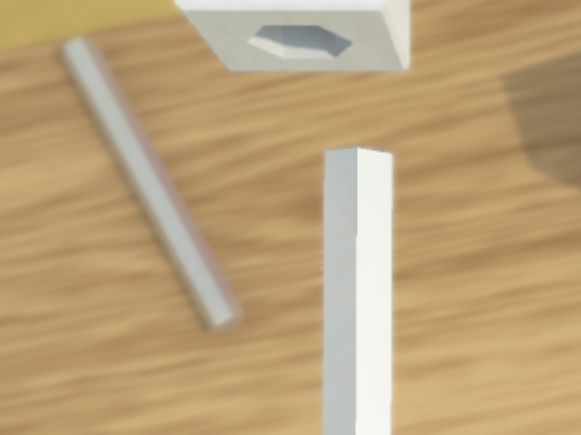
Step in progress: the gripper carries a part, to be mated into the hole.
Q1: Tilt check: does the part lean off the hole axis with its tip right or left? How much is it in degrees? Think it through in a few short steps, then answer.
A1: Tip at (358, 153)
20 mm back along its center line: (357, 366)
If it were straight, that would be at (358, 366)
The difference has a component of 0.2 px left
At about 10.82 px/mm, that's 0.2 / 10.82 = 0.0 mm
Its tail end leans asin(0.0 / 20) = 0° that way
Answer: 0°
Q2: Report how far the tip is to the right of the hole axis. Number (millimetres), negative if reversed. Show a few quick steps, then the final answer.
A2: Tip at (358, 153), hole at (300, 42)
Gap along the axis ≈ 1.2 mm
Pushed straight in, it lands at (358, 140)
Its miss has a component of 58.2 px right
Scale that way ≈ 12.13 px/mm
Offset = 58.2 / 12.13 = 4.8 mm
Answer: 4.8
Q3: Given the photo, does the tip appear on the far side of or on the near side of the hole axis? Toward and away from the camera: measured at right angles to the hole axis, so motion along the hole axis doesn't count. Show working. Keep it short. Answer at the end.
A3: Tip at (358, 153), hole at (300, 42)
Gap along the axis ≈ 1.2 mm
Pushed straight in, it lands at (358, 140)
Its miss has a component of 93.1 px to the far side
Scale that way ≈ 3.63 px/mm
Offset = 93.1 / 3.63 = 25.6 mm
Answer: Far side
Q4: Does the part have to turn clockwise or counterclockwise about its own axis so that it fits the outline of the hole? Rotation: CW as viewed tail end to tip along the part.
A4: Clockwise
